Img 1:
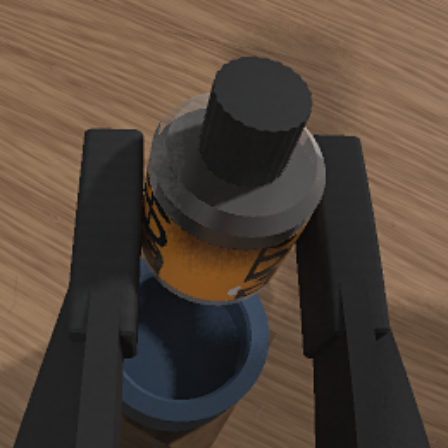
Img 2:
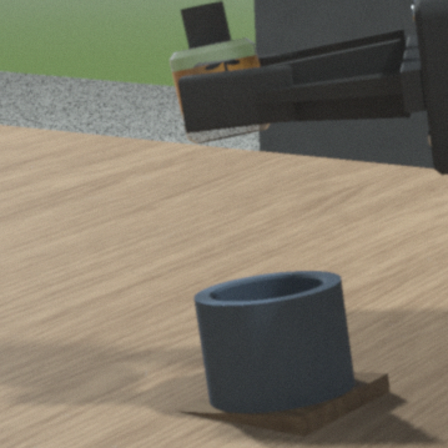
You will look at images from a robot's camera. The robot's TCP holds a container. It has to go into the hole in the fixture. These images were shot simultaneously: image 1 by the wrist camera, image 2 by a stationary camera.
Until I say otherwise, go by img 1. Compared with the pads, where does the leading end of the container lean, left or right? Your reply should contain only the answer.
Left
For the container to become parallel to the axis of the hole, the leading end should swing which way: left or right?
Right
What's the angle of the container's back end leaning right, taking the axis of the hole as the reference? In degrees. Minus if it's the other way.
3
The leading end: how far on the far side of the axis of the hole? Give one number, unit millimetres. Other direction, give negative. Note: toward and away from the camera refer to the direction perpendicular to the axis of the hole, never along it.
5
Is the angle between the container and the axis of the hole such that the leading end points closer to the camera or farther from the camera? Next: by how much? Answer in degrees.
Closer, 6 degrees
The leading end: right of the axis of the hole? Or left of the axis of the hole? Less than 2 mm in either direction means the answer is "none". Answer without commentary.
none
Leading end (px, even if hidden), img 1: (209, 243)
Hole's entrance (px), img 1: (180, 332)
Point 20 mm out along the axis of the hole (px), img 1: (187, 310)
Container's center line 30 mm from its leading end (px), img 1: (246, 140)
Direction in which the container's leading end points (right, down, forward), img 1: [-0.09, 0.61, 0.79]
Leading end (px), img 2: (231, 136)
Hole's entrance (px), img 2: (267, 287)
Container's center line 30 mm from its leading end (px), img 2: (208, 38)
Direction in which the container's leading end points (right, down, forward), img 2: [0.20, 0.97, 0.16]
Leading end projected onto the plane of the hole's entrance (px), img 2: (252, 287)
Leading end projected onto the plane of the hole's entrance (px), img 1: (188, 314)
